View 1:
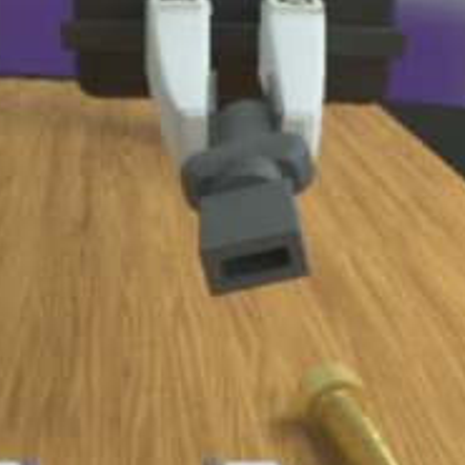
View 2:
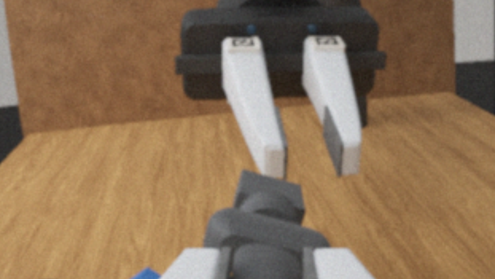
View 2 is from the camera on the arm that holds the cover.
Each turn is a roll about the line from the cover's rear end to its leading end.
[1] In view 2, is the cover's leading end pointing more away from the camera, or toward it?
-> away
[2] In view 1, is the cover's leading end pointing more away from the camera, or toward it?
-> toward
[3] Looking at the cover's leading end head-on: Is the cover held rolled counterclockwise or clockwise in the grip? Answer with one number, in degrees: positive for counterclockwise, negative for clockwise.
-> 16
